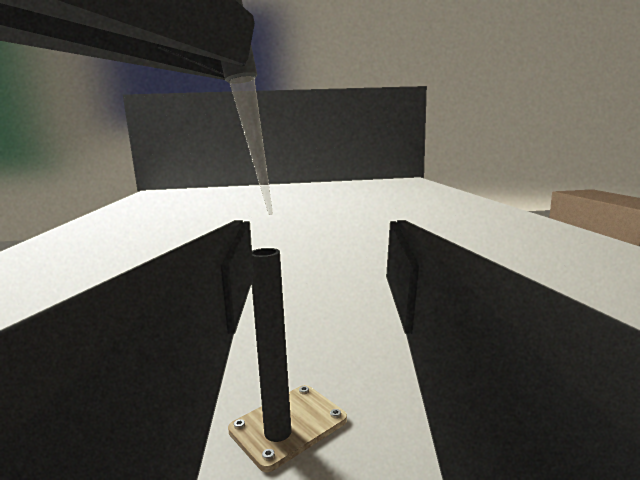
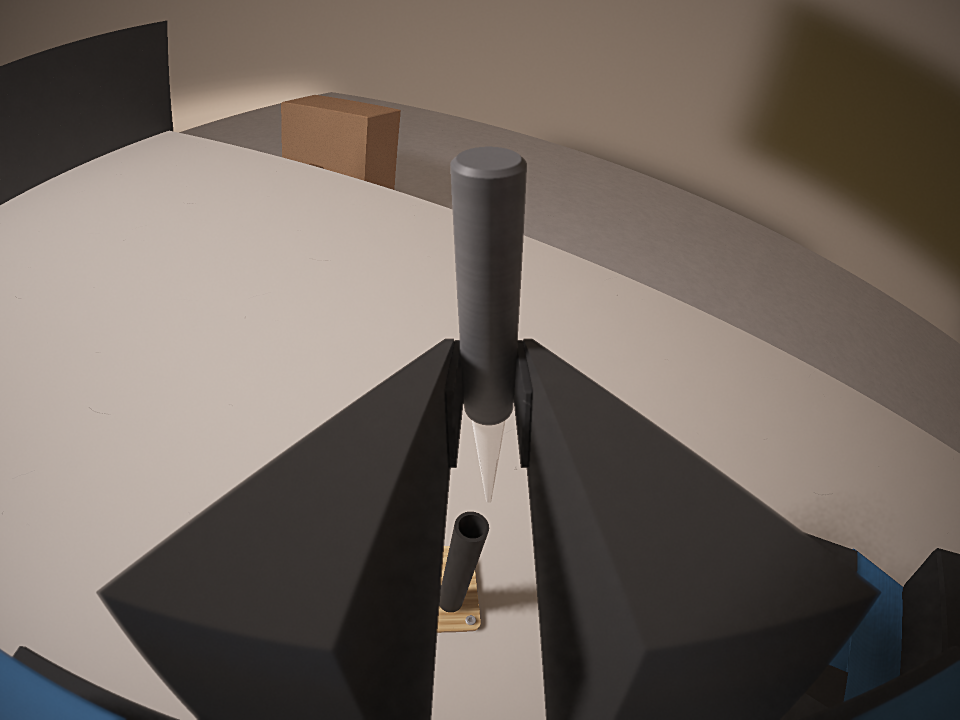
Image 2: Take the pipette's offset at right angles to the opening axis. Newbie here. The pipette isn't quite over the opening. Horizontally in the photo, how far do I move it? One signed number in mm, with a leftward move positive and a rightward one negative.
+3 mm

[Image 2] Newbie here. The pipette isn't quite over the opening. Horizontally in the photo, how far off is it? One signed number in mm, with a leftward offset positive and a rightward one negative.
-3 mm

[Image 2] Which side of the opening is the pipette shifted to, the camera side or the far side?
The far side, 3 mm.

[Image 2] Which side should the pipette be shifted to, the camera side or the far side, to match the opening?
The camera side, 3 mm.

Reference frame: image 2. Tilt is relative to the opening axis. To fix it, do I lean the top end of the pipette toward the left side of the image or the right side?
Right side

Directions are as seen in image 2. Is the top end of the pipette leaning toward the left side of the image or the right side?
Left side

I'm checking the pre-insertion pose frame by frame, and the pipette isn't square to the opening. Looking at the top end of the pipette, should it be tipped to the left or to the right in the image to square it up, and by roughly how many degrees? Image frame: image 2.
To the right, about 8°

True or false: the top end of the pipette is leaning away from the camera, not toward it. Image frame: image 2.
False
